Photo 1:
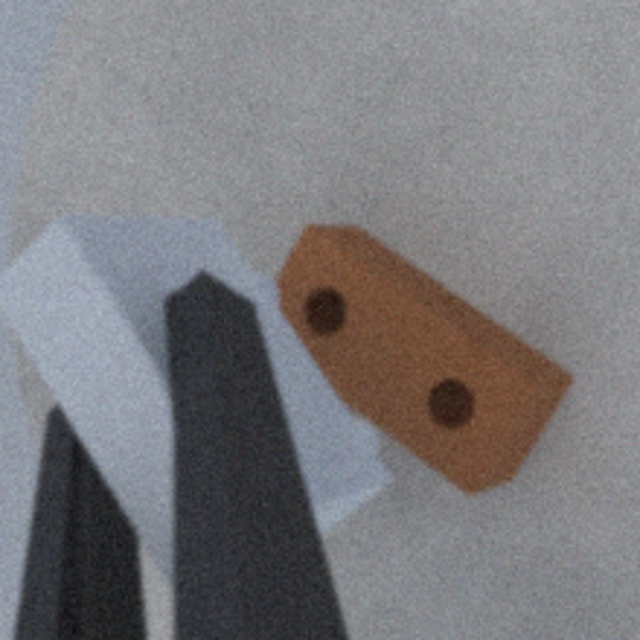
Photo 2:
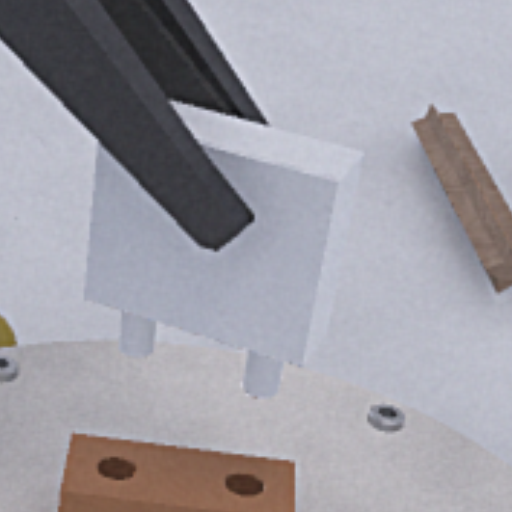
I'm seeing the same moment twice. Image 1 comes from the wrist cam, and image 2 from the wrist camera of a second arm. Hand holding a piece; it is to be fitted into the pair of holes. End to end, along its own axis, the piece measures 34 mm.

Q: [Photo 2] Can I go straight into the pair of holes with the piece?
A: No. Roll the piece 20 degrees anticlockwise, as seen from its rear end. Then push it straight in.
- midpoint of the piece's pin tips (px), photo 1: (309, 369)
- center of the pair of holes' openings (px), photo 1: (385, 356)
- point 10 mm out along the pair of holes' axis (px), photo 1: (344, 363)
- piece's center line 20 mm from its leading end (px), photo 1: (204, 385)
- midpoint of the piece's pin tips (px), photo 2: (196, 371)
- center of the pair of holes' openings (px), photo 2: (180, 475)
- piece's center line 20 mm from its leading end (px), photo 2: (216, 236)
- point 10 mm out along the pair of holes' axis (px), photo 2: (189, 416)
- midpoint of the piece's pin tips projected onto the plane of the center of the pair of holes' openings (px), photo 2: (181, 474)
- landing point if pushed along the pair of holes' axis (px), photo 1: (383, 357)
